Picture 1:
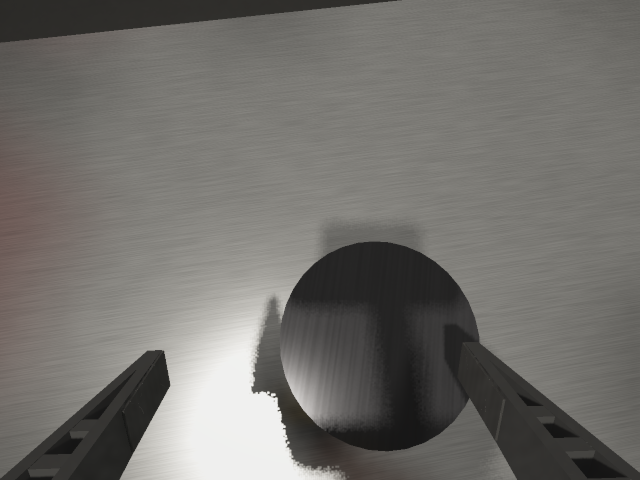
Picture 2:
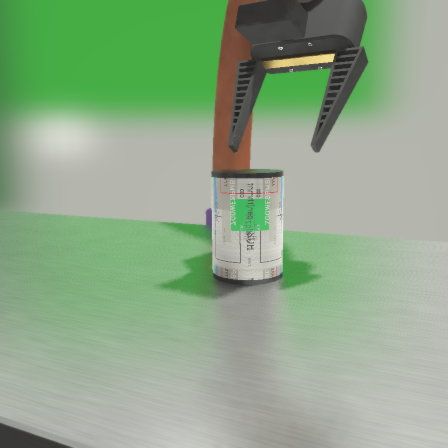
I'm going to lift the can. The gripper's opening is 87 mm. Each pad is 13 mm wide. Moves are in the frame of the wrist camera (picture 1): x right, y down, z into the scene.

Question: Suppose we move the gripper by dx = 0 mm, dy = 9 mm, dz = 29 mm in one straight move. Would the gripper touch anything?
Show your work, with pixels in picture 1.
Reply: Path of the gripper's tip: (314, 363) to (314, 358)
Height above the table: 132 mm to 102 mm
After 20 mm, a finger hits the can at (445, 371).
Answer: Yes.
